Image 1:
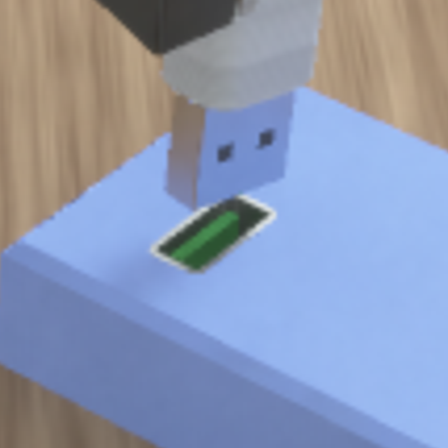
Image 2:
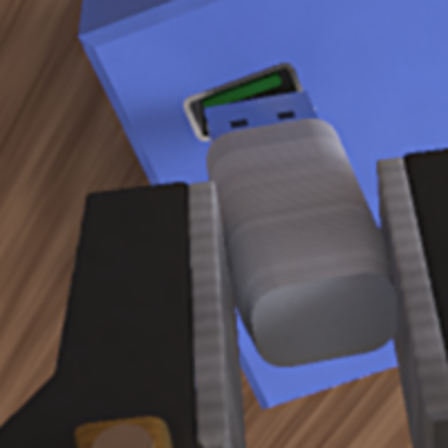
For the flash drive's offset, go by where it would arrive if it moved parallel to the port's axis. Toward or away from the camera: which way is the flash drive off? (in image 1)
Away from the camera

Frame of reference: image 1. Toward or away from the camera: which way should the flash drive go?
Toward the camera

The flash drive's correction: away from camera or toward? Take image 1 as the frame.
Toward the camera.

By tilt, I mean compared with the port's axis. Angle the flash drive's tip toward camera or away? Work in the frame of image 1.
away

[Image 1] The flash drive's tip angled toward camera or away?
toward

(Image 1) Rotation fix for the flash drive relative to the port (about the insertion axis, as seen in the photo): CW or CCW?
CCW
